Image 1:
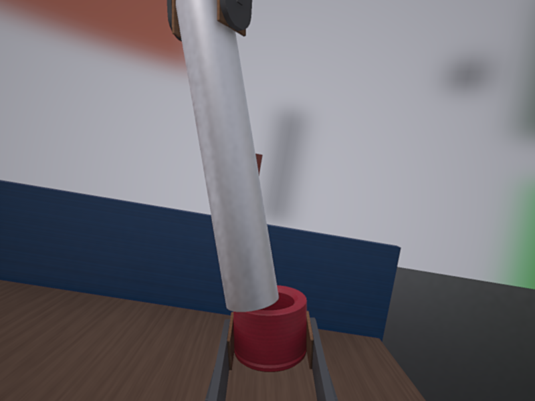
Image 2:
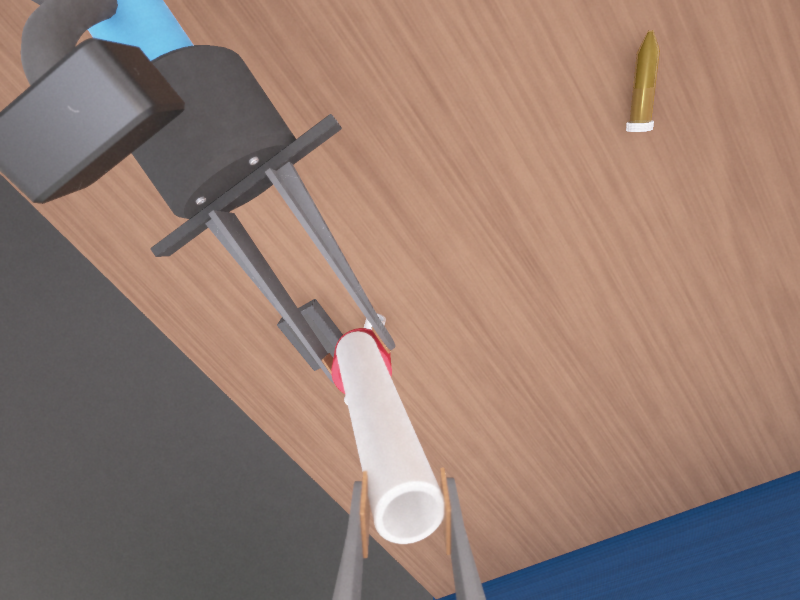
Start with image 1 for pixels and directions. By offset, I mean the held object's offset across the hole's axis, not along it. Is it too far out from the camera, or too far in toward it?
Too far in toward the camera, 13.2 mm.
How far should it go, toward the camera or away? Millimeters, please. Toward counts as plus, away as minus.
-13.2 mm
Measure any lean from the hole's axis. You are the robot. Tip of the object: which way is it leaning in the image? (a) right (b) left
a
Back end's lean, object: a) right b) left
b
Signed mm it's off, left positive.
7.0 mm
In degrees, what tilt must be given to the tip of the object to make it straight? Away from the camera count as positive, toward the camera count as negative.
+4°
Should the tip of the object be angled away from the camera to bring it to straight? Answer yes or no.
yes
